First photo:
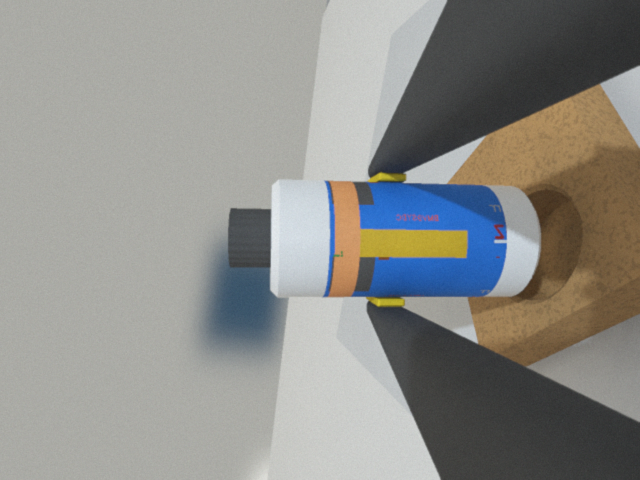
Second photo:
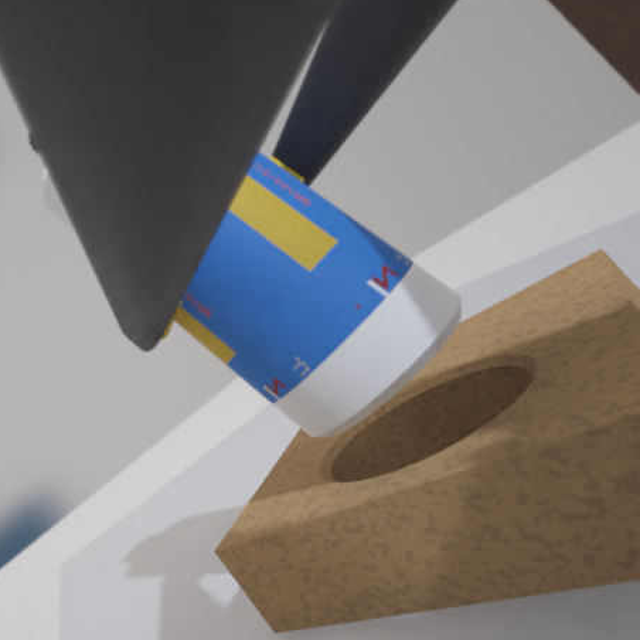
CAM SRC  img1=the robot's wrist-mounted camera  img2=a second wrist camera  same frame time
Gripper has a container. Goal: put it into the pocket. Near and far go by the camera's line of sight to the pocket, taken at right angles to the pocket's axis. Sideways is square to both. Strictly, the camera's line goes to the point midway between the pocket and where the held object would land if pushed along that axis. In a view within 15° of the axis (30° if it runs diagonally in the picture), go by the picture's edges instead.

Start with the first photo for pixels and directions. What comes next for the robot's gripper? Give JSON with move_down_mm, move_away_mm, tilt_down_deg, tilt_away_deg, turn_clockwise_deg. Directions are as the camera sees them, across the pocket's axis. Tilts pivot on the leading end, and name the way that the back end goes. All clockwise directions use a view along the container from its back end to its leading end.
{"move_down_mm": -0.4, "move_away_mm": 2.8, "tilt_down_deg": -10, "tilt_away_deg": -8, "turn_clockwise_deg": 0}
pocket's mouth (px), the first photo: (530, 243)
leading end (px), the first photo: (510, 241)
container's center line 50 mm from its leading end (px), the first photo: (358, 239)
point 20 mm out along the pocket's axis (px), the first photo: (479, 233)
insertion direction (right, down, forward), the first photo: [0.95, 0.16, 0.26]
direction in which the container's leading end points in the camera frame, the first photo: [0.99, 0.01, 0.12]
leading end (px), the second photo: (387, 375)
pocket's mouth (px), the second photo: (414, 418)
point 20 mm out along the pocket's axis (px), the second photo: (346, 335)
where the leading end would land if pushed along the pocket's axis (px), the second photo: (422, 419)
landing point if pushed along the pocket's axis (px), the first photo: (536, 246)
